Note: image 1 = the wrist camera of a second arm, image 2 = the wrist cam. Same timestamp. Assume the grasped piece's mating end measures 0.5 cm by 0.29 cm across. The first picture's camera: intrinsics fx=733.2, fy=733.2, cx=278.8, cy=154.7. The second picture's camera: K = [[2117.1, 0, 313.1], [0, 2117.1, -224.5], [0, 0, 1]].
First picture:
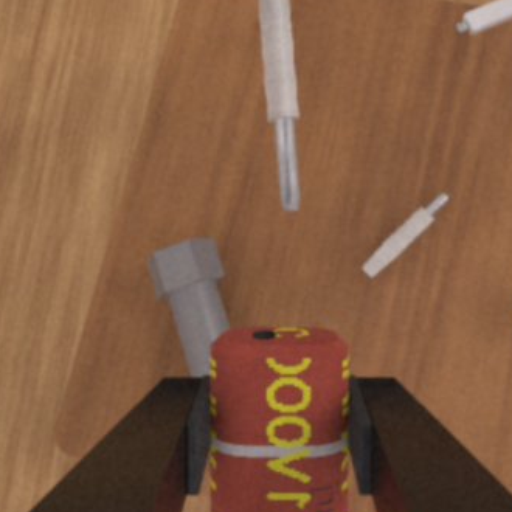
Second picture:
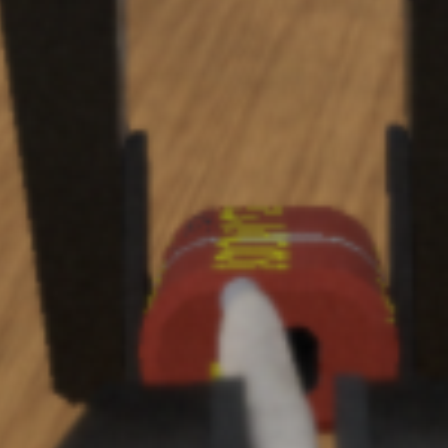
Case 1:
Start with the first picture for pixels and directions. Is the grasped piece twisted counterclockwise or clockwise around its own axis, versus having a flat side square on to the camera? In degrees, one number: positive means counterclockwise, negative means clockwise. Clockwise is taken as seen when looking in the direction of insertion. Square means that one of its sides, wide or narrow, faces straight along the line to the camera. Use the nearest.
+5
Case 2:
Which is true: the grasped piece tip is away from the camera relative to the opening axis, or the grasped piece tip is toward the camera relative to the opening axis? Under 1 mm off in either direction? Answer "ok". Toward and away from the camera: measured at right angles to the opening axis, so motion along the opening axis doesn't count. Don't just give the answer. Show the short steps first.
The first picture: leading end at [290, 209], opening at [264, 334]
The second picture: leading end at [241, 306], opening at [297, 361]
Let g be the gap along the axis, d the offset away from the first picture's camera, and s the offset to the right in the first picture
s ≈ 4.1 mm
In the first picture it looks 17.7 mm out along the axis: 0.97 g + 0.25 d = 17.7
In the second picture it looks -4.0 mm out along the axis: 0.23 g + 0.97 d = -4.0
Solving: g = 20.6 mm, d = -9.0 mm
Answer: toward
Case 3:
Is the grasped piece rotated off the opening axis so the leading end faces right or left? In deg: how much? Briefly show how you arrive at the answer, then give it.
Leading end at [290, 209]
20 mm back along its center line: [279, 74]
If it were straight, that would be at [290, 72]
The difference has a component of 11.1 px left
At about 6.83 px/mm, that's 11.1 / 6.83 = 1.6 mm
Its rear end leans asin(1.6 / 20) = 5° that way, so its leading end points right
Answer: right, 5 degrees
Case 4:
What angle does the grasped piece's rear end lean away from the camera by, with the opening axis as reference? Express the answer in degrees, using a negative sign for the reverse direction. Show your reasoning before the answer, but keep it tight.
If it were straight, the grasped piece would be seen about 85° from end-on
It's seen about 88° from end-on
Its rear end leans 88 - 85 = 3° away from the camera, so its leading end points toward the camera
Answer: +3
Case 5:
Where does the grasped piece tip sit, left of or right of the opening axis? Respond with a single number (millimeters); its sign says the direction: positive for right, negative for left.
+4.1
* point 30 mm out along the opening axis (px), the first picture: [264, 145]
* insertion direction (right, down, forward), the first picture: [0.00, 1.00, 0.01]
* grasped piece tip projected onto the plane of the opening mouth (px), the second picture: [246, 253]
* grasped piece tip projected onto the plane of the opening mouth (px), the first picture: [290, 350]
